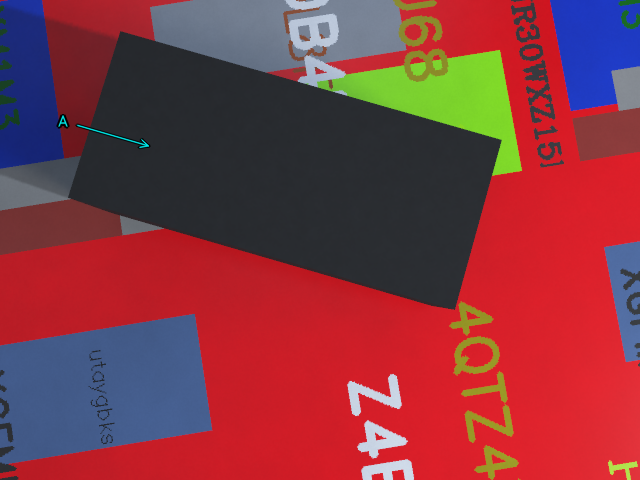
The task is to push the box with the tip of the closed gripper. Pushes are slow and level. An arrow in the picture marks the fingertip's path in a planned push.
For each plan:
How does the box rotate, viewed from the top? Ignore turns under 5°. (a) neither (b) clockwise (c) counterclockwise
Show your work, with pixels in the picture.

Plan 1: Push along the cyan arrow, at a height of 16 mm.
Center of mass: (288, 179)
Path: (77, 125) to (148, 145)
Looking along the push, its line passes 1 mm right of the center of mass.
That leaves almost no lever to turn it.
Answer: a
